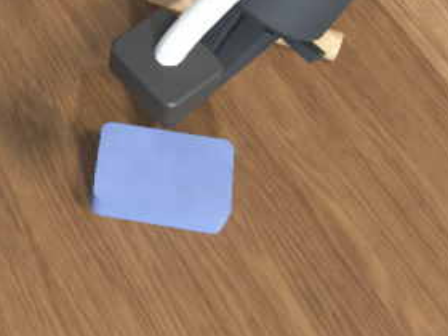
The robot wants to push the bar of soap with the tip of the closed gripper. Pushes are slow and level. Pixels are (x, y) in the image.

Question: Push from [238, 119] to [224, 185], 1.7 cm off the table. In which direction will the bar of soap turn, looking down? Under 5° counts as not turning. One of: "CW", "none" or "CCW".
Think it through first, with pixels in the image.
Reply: In the image, it goes mostly down.
The center of mass is at [161, 177].
The push's line passes right of the center of mass.
Pushing down, right of the center of mass, turns it clockwise.
Answer: CW
